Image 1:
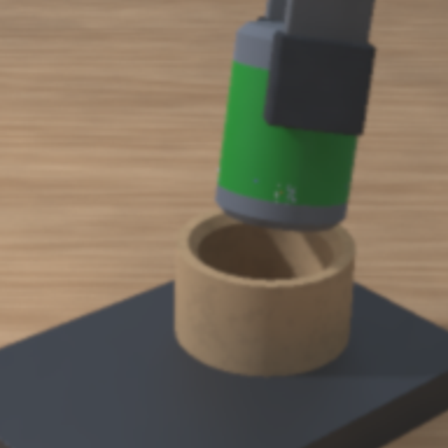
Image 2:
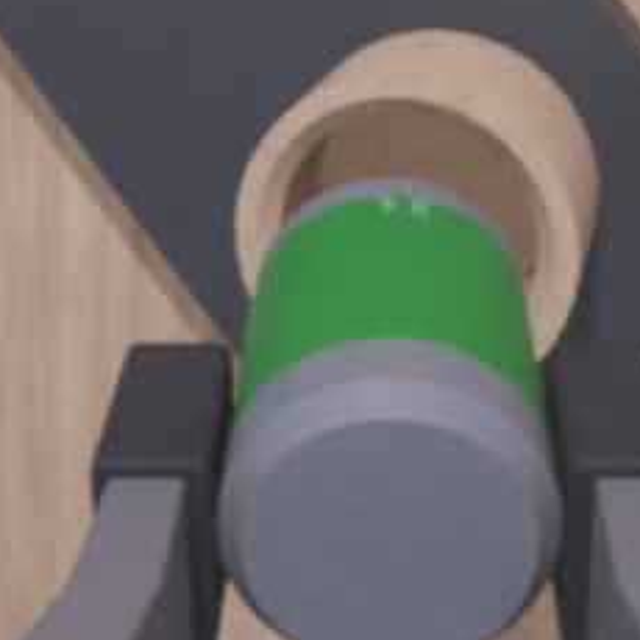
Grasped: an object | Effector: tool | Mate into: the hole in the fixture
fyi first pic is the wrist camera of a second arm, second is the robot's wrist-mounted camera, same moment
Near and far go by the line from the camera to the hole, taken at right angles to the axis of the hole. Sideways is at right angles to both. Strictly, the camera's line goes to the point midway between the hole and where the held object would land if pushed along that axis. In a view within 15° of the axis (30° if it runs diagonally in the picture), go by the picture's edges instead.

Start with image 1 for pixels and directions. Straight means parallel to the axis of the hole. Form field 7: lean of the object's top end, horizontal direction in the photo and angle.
Right, 5°
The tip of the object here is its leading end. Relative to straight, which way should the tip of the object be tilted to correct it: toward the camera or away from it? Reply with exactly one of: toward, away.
away
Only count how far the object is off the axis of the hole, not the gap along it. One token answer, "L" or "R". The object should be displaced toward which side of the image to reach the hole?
L
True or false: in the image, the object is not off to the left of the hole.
True
